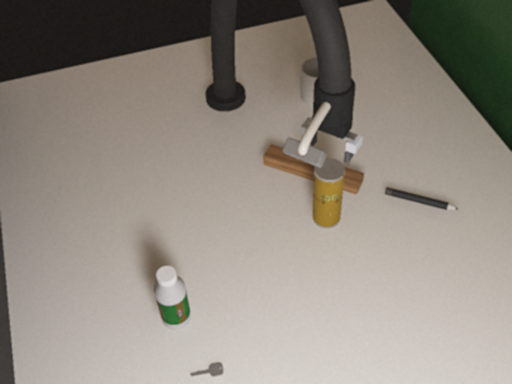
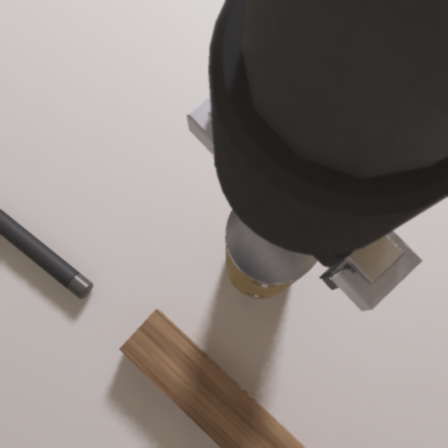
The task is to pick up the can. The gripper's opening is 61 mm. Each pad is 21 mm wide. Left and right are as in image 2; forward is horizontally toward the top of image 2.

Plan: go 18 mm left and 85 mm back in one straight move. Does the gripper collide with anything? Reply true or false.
false
